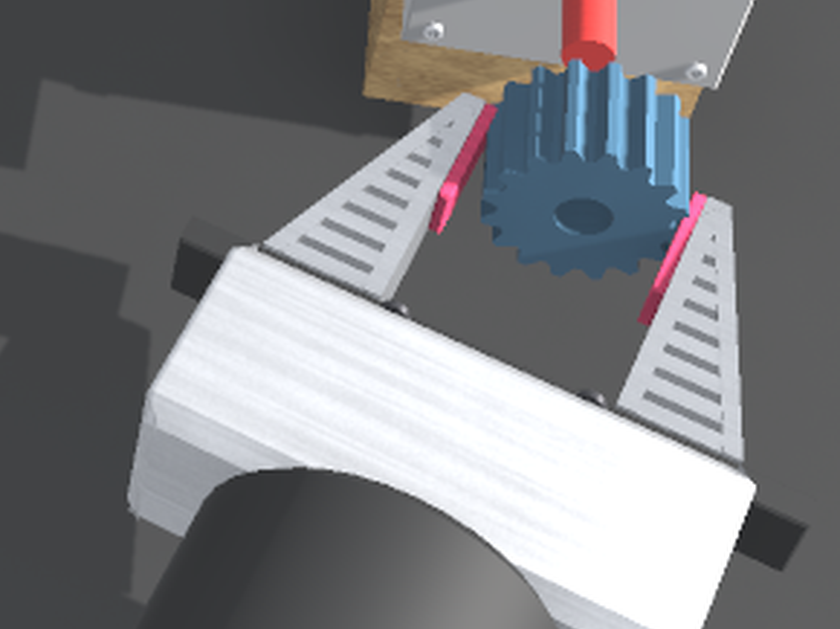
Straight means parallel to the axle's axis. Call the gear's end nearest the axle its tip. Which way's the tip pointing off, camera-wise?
Away from the camera.
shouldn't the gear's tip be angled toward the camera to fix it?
yes
